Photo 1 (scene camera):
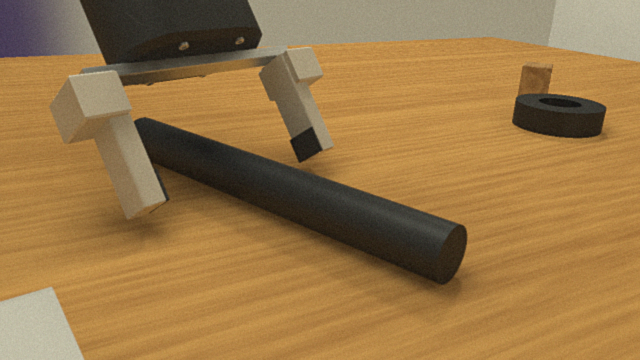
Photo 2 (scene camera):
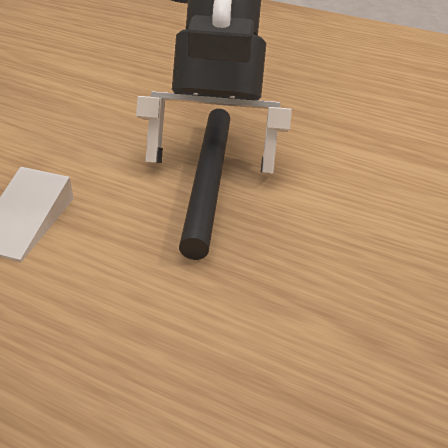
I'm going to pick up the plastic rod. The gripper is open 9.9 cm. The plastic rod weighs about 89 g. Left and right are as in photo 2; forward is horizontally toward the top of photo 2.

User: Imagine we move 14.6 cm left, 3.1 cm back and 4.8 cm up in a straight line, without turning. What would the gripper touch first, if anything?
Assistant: The plastic rod
